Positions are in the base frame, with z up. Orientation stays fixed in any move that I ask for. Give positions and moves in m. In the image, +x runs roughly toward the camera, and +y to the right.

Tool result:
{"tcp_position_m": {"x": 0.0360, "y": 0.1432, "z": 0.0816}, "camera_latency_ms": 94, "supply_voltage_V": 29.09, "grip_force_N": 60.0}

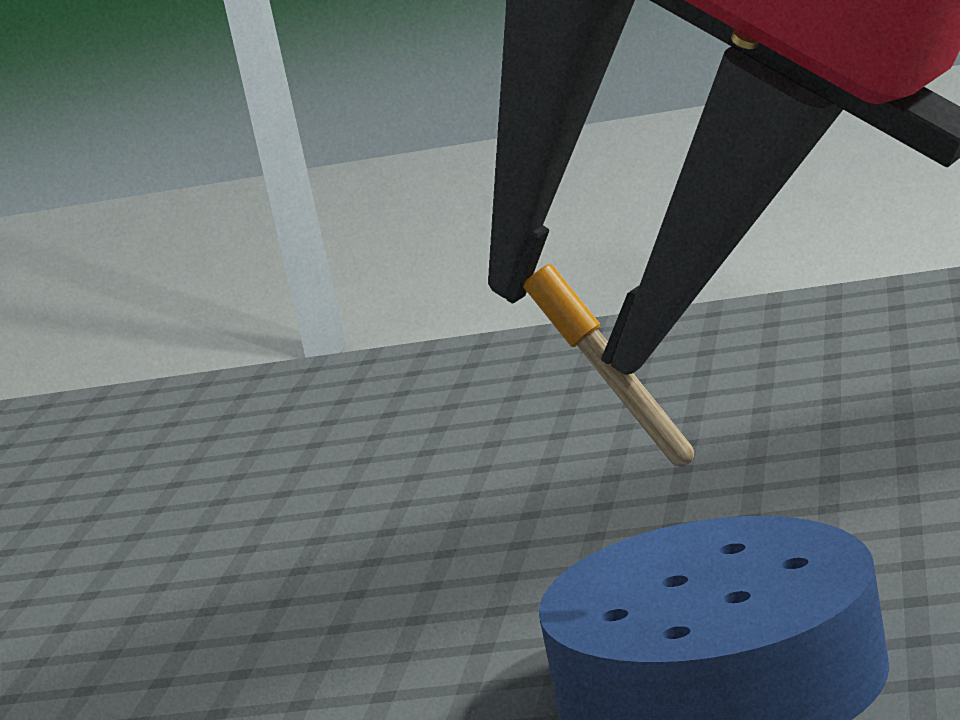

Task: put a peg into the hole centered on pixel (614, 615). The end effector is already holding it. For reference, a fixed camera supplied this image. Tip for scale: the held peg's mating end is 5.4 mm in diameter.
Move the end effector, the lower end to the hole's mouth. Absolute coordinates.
{"x": 0.0408, "y": 0.1233, "z": 0.0524}
